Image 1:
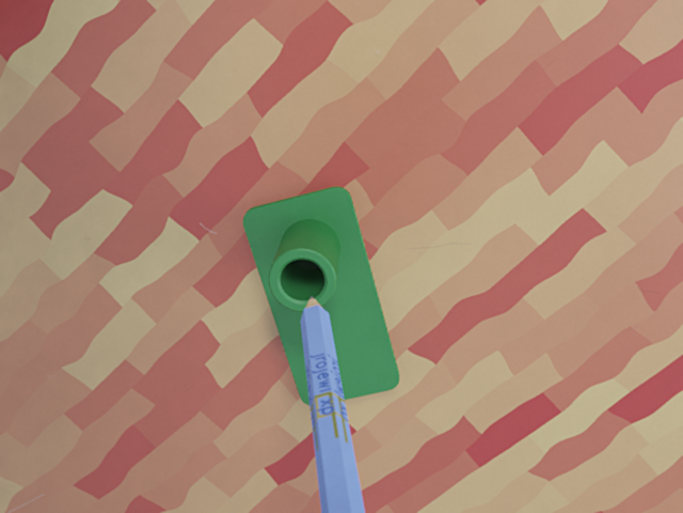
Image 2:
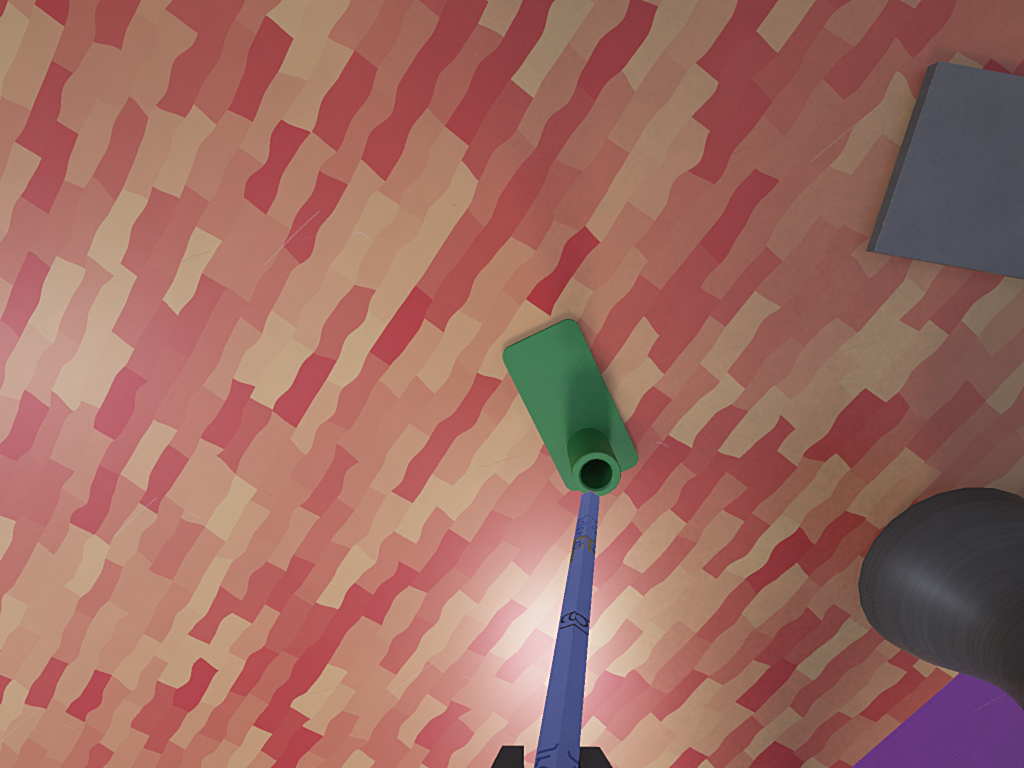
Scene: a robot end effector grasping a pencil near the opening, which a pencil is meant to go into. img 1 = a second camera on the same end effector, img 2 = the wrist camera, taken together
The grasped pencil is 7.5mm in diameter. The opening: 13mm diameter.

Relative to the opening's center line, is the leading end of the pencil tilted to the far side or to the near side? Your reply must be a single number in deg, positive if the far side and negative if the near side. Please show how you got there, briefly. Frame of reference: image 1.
Leading end at (311, 297)
50 mm back along its center line: (329, 419)
If it were straight, that would be at (292, 396)
The difference has a component of 16.7 px to the far side
At about 4.24 px/mm, that's 16.7 / 4.24 = 3.9 mm
Its rear end leans asin(3.9 / 50) = 4° that way, so its leading end points to the near side
Answer: -4
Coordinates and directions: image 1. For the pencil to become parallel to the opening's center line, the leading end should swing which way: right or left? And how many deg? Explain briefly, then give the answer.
Leading end at (311, 297)
50 mm back along its center line: (329, 419)
If it were straight, that would be at (292, 396)
The difference has a component of 41.7 px right
At about 4.91 px/mm, that's 41.7 / 4.91 = 8.5 mm
Its rear end leans asin(8.5 / 50) = 10° that way, so its leading end points left
Answer: Right, 10°
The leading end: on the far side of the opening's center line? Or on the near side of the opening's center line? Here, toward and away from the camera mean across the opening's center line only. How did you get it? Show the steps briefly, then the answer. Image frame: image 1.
Image 1: leading end at (311, 297), opening at (302, 281)
Image 2: leading end at (591, 490), opening at (596, 474)
Let g be the gap along the axis, d the offset away from image 1's camera, and s the offset to the right in image 1
s ≈ 3.6 mm
In image 1 it looks 3.7 mm out along the axis: 0.39 g + 0.92 d - 0.02 s = 3.7
In image 2 it looks 5.1 mm out along the axis: 0.43 g - 0.85 d - 0.31 s = 5.1
Solving: g = 12.3 mm, d = -1.1 mm
Answer: Near side
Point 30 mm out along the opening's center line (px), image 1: (291, 327)
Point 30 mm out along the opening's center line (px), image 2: (608, 511)
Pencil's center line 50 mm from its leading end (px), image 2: (583, 554)
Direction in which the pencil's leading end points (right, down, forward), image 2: [0.20, -0.16, 0.97]
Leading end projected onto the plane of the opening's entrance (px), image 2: (587, 477)
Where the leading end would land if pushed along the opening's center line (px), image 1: (315, 280)
